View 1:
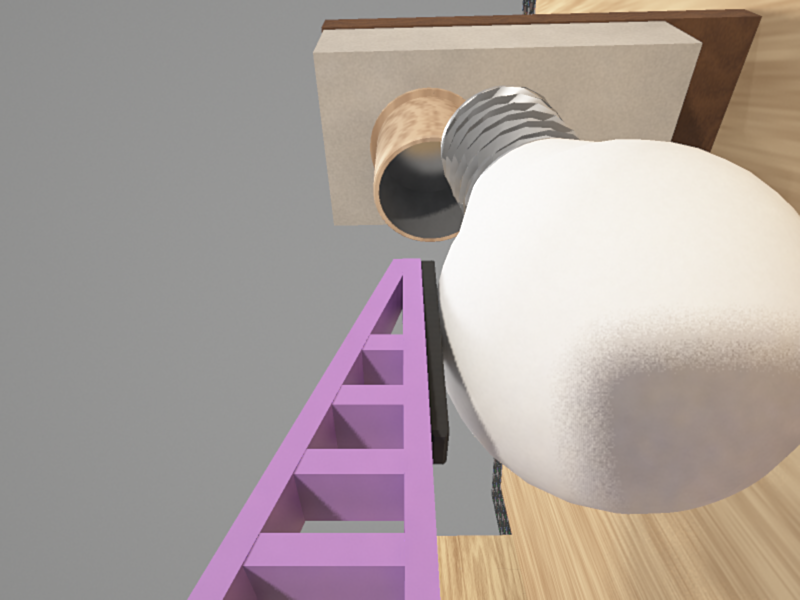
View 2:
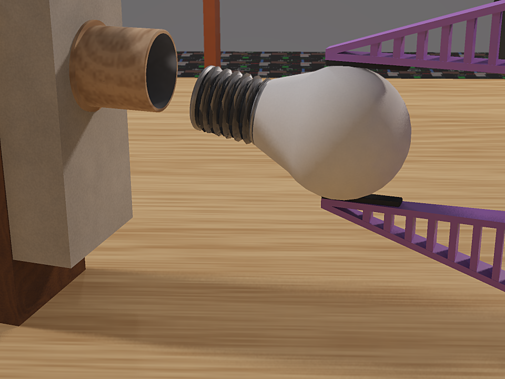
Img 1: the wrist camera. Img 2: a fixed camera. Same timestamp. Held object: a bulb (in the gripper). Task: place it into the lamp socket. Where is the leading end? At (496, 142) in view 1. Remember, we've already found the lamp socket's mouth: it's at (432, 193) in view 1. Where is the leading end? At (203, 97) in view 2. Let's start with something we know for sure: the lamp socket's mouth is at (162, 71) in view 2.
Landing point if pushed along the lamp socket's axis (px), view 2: (181, 95)
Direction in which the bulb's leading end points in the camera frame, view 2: [-0.92, -0.26, 0.29]
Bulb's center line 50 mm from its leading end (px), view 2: (327, 128)
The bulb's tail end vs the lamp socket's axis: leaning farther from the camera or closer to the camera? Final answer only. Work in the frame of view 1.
Farther
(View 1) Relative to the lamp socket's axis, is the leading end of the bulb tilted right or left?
Left
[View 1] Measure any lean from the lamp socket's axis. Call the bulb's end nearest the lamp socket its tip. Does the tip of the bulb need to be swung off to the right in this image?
Yes.
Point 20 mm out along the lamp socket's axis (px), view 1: (436, 236)
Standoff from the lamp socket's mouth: 9 mm
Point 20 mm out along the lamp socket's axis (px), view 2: (213, 75)
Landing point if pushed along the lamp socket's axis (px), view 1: (490, 126)
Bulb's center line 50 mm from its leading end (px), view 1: (592, 295)
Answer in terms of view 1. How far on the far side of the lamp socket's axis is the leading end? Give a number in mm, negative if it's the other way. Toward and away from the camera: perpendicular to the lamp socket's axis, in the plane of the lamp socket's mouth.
-13
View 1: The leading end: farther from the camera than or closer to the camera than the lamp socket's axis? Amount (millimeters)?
Closer, 13 mm
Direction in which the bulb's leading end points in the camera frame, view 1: [-0.14, -0.67, 0.73]
